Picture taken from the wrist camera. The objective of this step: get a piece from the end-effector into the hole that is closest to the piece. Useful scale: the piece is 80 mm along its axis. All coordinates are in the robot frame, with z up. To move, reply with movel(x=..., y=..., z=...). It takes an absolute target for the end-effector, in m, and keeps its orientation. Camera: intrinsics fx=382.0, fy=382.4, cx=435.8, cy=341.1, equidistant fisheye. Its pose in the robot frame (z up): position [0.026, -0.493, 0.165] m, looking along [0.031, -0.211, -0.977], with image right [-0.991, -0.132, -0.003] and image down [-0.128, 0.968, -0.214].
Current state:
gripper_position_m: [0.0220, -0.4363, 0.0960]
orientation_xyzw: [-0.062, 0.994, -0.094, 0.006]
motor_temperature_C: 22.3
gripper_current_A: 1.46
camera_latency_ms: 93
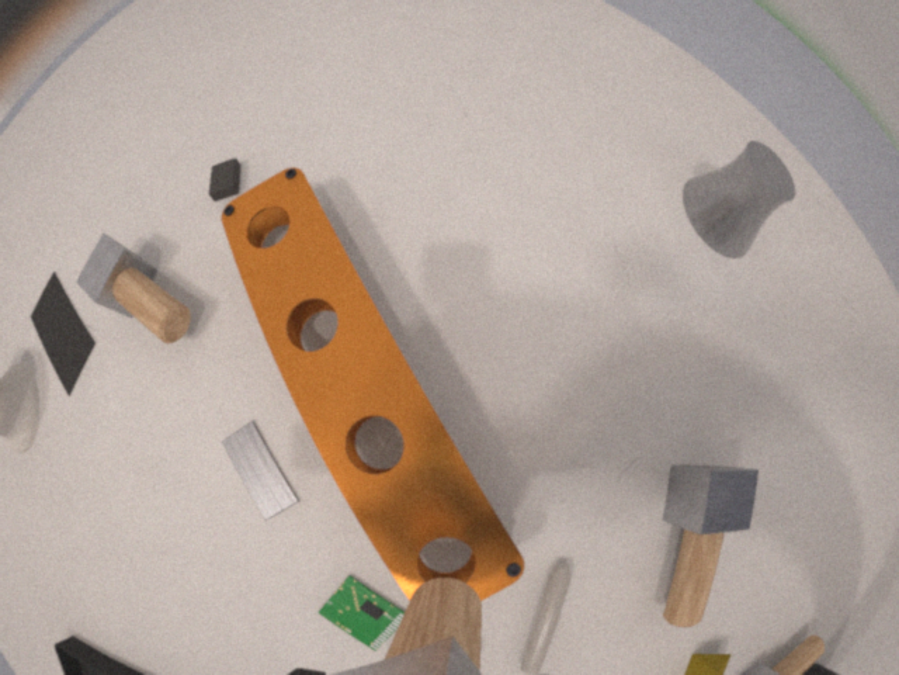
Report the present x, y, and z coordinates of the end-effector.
[0.0220, -0.4363, 0.0960]

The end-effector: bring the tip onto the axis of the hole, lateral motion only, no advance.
movel(x=0.0218, y=-0.4394, z=0.0960)

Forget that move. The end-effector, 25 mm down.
movel(x=0.0220, y=-0.4363, z=0.0710)
